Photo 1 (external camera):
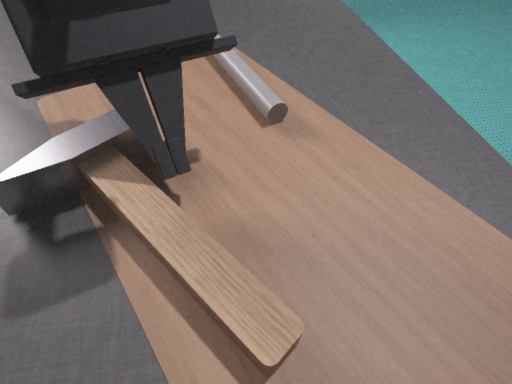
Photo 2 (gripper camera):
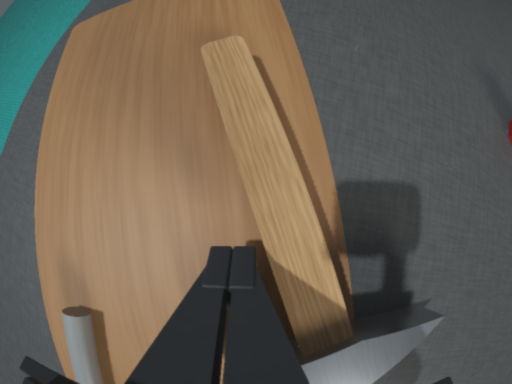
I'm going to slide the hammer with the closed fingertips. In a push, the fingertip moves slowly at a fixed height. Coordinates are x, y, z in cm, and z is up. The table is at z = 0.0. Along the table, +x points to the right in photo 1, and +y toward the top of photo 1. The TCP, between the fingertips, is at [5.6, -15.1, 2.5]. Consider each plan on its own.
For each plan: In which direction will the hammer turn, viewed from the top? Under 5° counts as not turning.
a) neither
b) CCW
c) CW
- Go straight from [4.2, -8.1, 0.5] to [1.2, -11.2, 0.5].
a
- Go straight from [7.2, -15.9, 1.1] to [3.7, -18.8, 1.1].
c
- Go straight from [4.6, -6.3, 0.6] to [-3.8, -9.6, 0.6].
b
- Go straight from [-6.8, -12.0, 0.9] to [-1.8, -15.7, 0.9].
b
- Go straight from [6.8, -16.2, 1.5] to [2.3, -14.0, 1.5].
c
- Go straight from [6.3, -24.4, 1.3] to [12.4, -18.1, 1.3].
b
